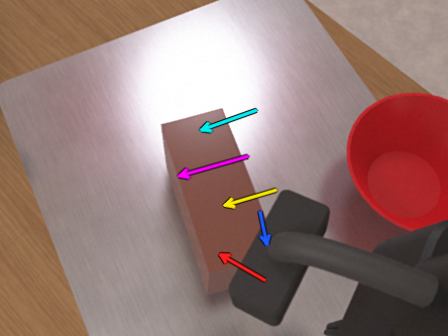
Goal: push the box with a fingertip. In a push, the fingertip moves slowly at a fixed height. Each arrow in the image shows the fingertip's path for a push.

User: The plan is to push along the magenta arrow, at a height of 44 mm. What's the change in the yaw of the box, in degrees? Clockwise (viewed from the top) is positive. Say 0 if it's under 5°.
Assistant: -37
